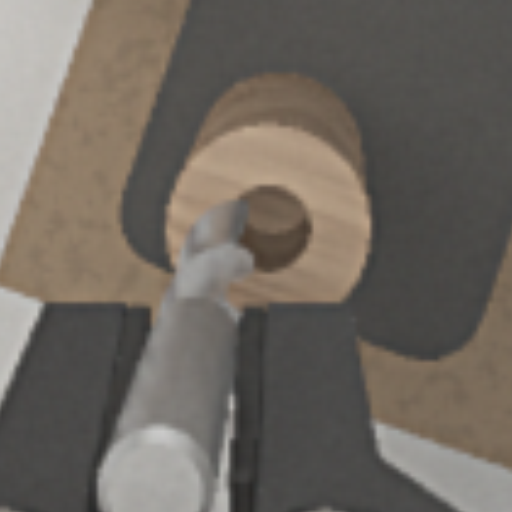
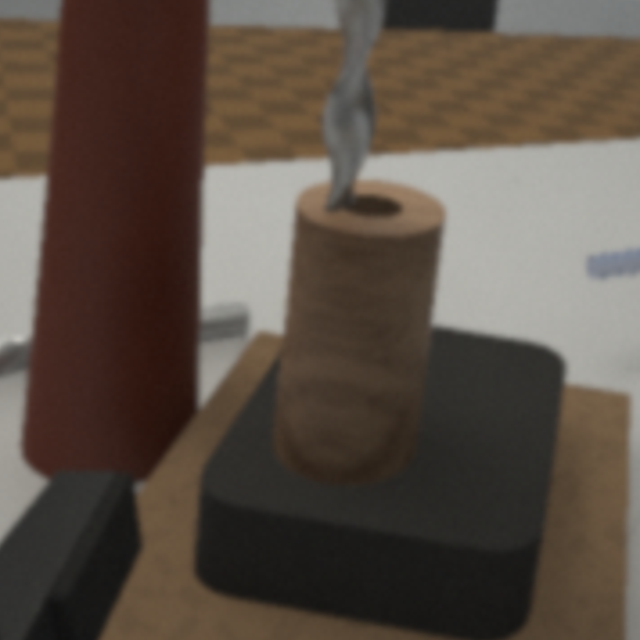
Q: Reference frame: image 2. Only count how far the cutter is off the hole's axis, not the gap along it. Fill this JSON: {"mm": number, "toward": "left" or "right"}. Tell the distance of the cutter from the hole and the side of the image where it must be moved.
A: {"mm": 4.5, "toward": "right"}
